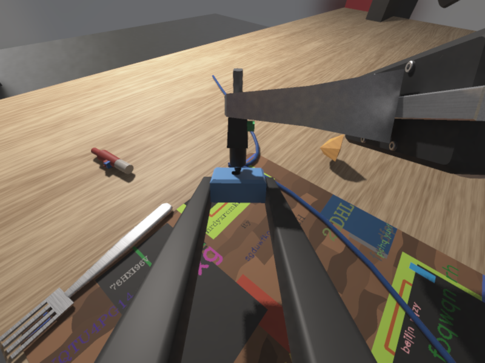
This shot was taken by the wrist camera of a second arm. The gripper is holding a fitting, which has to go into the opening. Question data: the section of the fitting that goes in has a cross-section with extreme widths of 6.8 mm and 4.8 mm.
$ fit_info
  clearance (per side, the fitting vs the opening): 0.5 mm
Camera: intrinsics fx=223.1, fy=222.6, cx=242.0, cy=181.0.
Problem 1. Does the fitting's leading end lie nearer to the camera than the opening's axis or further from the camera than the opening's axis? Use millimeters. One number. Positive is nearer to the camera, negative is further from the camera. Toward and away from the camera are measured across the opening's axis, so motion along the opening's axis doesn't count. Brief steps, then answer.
Tip at (237, 169), opening at (235, 172)
Gap along the axis ≈ 1.8 mm
Pushed straight in, it lands at (237, 171)
Its miss has a component of 0.9 px further from the camera
Scale that way ≈ 0.54 px/mm
Offset = 0.9 / 0.54 = 1.7 mm
Final answer: -1.7
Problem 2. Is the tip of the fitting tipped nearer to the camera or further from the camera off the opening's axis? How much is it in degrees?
11° further
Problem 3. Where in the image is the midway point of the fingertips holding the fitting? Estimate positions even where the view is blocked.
(228, 106)
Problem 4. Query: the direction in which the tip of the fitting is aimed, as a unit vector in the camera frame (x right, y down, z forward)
[-0.01, 0.82, 0.57]
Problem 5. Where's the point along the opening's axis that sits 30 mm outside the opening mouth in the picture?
(236, 128)
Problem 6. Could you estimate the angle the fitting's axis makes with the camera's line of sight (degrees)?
58
